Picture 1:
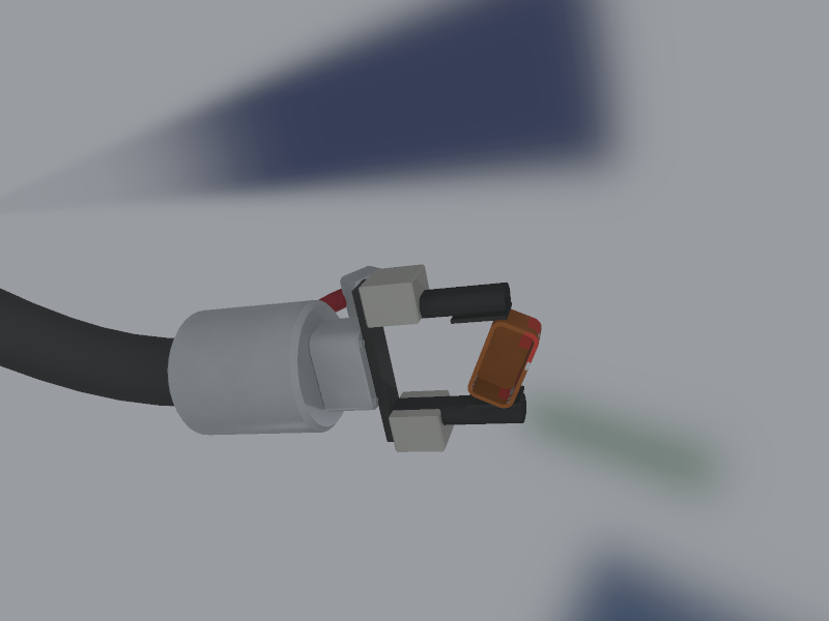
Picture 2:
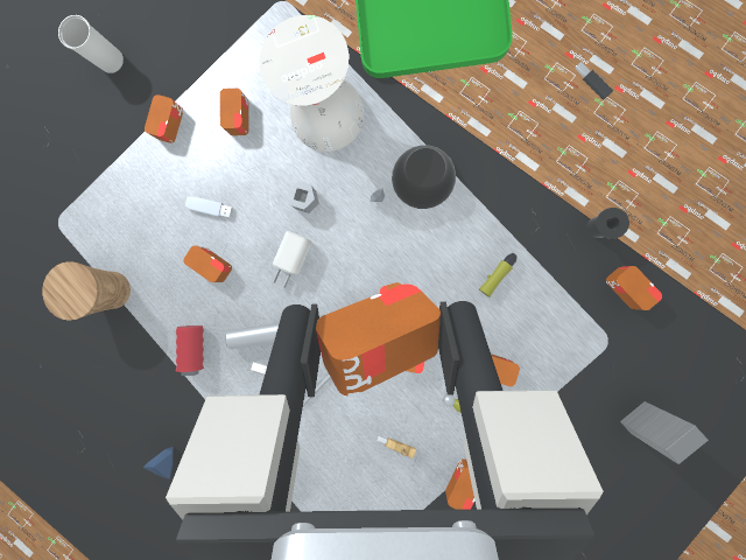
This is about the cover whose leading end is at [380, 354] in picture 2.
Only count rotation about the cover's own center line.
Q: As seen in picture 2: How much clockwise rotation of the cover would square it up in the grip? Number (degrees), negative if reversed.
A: 28
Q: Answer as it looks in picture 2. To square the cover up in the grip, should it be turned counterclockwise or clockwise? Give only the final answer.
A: Clockwise
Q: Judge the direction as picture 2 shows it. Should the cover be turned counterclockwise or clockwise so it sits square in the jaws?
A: Clockwise
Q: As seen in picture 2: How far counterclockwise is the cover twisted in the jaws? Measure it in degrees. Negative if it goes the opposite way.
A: 28
